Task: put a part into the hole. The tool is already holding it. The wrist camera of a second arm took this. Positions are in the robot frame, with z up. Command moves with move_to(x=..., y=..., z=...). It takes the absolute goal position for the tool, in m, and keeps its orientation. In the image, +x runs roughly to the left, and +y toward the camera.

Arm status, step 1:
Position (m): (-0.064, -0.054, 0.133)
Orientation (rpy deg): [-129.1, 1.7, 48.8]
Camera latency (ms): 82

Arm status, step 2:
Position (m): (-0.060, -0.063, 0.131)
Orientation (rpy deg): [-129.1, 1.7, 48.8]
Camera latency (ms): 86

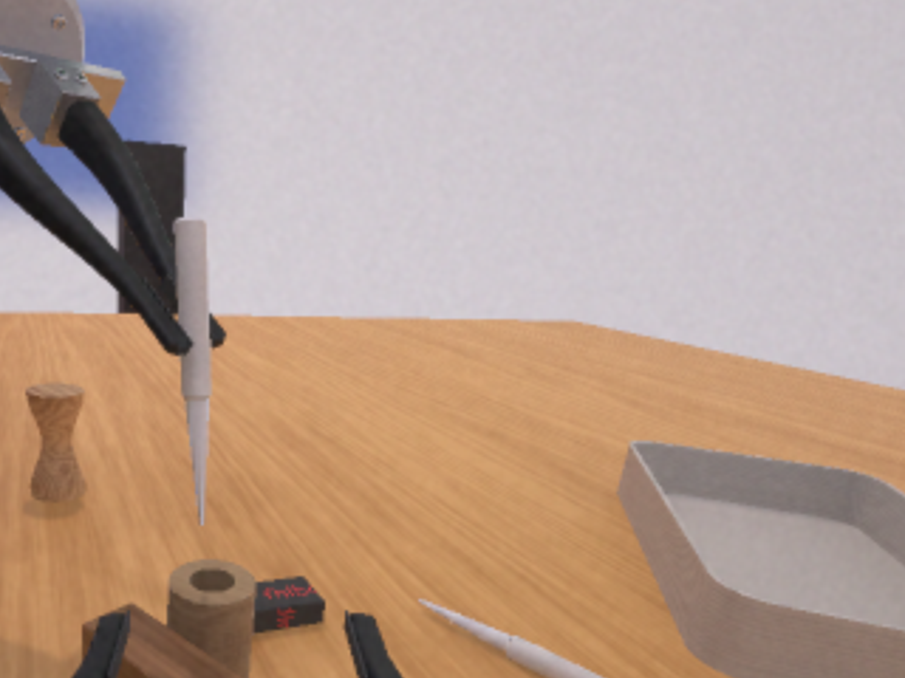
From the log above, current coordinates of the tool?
(-0.060, -0.063, 0.131)
